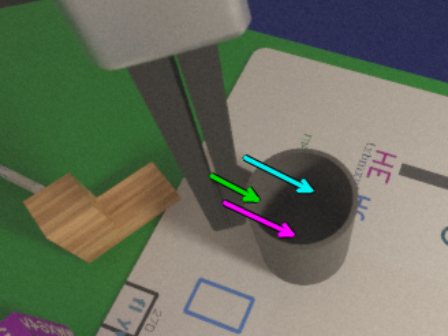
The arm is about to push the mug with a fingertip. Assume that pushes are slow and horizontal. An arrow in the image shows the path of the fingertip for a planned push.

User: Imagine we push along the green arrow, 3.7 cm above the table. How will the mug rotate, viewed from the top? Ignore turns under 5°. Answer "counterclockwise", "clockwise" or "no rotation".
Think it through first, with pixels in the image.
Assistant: The push goes from (211, 176) to (256, 199).
In the image, it goes mostly right.
The center of mass is at (296, 222).
The push's line passes through the center of mass.
Pushing right, through the center of mass, slides it with almost no turn.
Answer: no rotation
